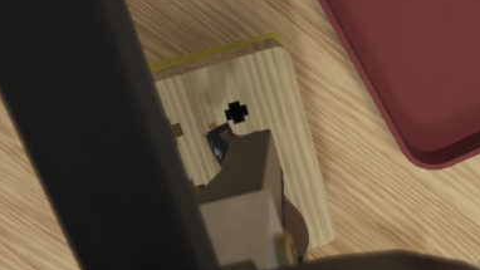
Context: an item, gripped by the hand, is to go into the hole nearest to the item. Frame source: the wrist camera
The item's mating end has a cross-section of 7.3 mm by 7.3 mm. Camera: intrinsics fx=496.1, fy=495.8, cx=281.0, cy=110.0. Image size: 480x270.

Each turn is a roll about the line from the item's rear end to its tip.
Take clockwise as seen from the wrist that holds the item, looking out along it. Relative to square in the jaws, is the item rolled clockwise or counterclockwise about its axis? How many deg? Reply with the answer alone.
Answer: Counterclockwise, 8.6°
